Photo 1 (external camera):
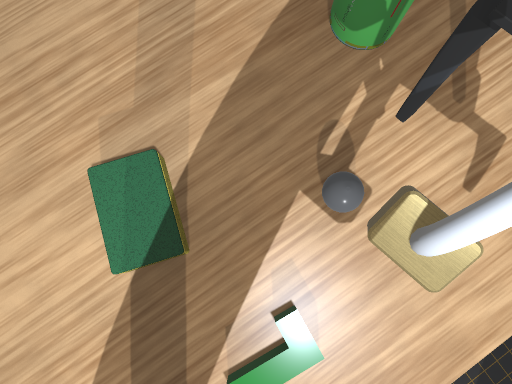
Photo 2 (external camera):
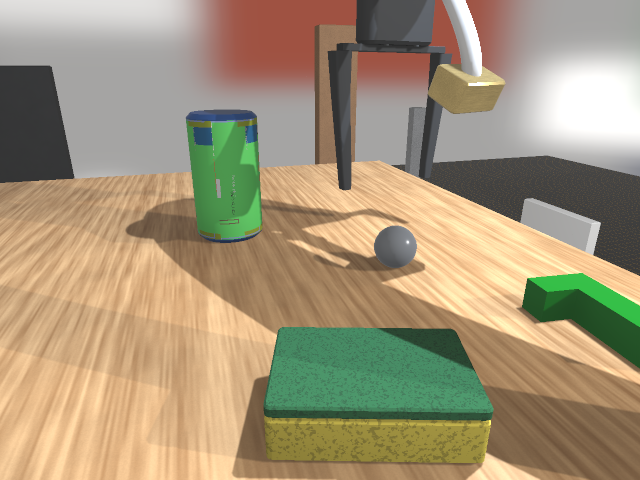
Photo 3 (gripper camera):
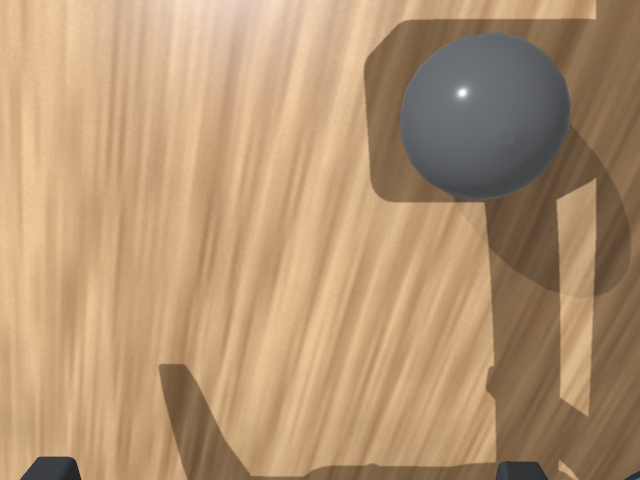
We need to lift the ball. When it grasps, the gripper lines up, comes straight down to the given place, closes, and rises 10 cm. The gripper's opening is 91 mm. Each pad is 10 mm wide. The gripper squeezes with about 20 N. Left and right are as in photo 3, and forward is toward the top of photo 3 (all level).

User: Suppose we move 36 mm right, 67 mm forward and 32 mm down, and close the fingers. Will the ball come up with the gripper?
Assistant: Yes

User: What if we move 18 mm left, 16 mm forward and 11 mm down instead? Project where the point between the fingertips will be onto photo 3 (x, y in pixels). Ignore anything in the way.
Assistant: [210, 384]

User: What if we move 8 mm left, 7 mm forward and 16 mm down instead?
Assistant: [259, 397]

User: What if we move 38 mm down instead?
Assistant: [296, 364]
